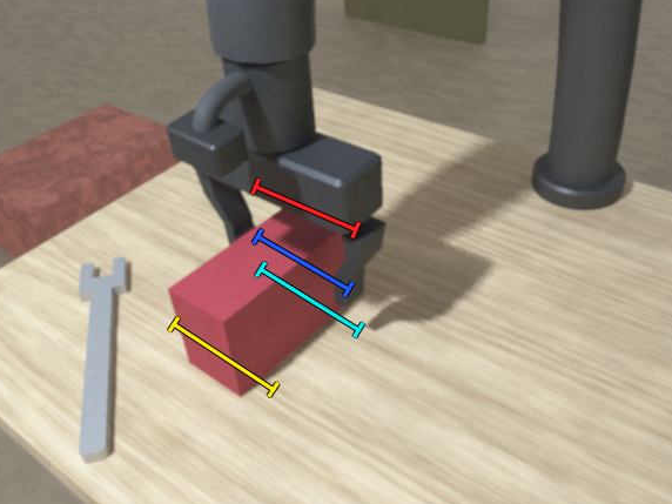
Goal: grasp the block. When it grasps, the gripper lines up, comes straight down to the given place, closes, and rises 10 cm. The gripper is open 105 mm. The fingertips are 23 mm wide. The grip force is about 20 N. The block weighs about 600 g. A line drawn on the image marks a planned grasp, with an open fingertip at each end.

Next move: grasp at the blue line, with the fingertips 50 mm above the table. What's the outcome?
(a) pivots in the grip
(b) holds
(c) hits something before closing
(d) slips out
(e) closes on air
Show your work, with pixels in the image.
Open fingertips: [257, 236] and [348, 289]
Way in: clear.
The fingers overlap it by 29 mm from their tips.
Width at the pads: 58 mm
Once gripped, the pads press on it head-on.
Weight: about 600 g
Center of mass: [273, 289], 30 mm horizontally from the middle of where it's gripped
The pads can hold that.
Answer: b
